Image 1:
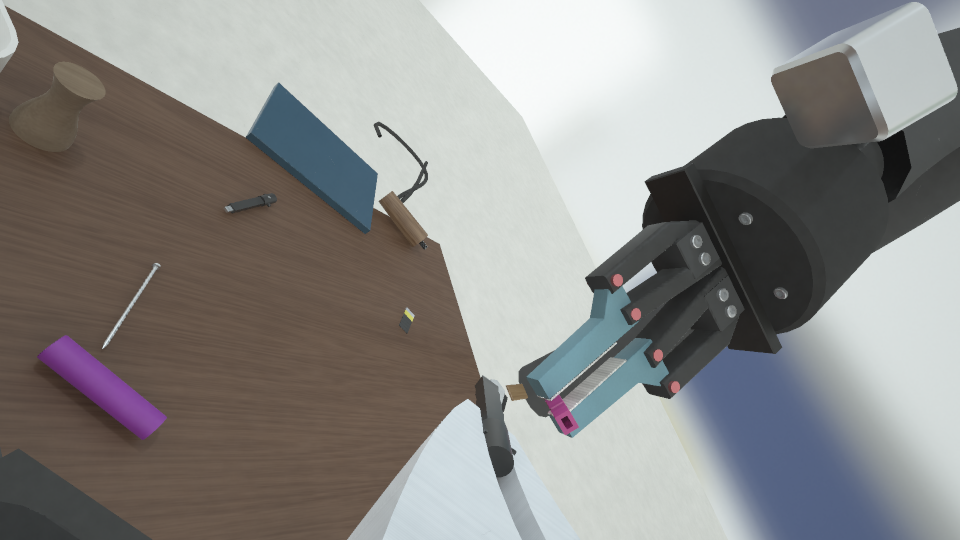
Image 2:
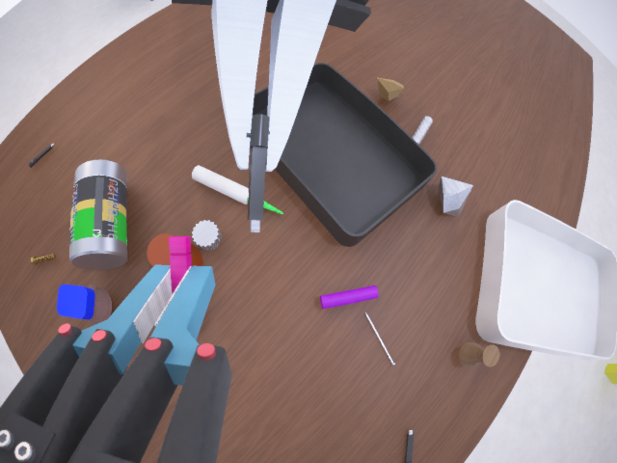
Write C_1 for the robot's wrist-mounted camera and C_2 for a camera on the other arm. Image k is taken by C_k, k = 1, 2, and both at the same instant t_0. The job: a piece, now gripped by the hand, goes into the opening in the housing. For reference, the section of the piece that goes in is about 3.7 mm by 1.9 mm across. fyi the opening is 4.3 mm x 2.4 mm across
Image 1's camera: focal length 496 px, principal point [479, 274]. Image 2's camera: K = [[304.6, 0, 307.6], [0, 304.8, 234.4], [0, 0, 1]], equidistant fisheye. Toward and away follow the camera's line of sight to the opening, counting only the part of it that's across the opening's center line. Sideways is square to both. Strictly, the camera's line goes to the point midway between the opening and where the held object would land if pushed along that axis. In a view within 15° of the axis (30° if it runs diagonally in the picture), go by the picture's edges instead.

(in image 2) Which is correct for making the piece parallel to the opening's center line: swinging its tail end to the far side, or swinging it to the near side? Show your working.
If it were straight, the piece would be seen about 87° from end-on
It's seen about 89° from end-on
Its tail end leans 89 - 87 = 2° to the far side, so its leading end points to the near side
Answer: Near side
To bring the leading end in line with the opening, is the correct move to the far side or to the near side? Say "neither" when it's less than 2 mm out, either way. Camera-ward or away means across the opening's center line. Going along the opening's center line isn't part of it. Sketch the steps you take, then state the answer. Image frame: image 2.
Image 2: leading end at [254, 232], opening at [179, 236]
Image 1: leading end at [485, 380], opening at [566, 422]
Let g be the gap along the axis, d the offset away from image 2's camera, and s the offset to the right in image 2
s ≈ 30.3 mm
In image 2 it looks 1.0 mm out along the axis: 1.0 g + 0.06 d - 0.01 s = 1.0
In image 1 it looks -15.2 mm across the axis (right is positive): -0.95 d - 0.3 s = -15.2
Solving: g = 0.9 mm, d = 6.4 mm
Answer: Near side
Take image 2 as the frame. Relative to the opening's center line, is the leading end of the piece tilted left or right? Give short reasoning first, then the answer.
Leading end at [254, 232]
30 mm back along its center line: [257, 160]
If it were straight, that would be at [254, 160]
The difference has a component of 3.3 px right
At about 2.37 px/mm, that's 3.3 / 2.37 = 1.4 mm
Its tail end leans asin(1.4 / 30) = 3° that way, so its leading end points left
Answer: Left
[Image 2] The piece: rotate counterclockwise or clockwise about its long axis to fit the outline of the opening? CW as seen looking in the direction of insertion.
Clockwise
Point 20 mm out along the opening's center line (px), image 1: [585, 453]
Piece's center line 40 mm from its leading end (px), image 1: [493, 440]
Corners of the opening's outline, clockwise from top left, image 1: [560, 419], [567, 415], [573, 425], [566, 429]
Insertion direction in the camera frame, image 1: [-0.09, -0.15, 0.98]
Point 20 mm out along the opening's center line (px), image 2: [179, 184]
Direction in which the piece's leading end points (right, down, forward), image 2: [-0.03, 1.00, 0.02]
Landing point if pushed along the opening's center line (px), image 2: [254, 234]
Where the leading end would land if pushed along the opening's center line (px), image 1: [485, 379]
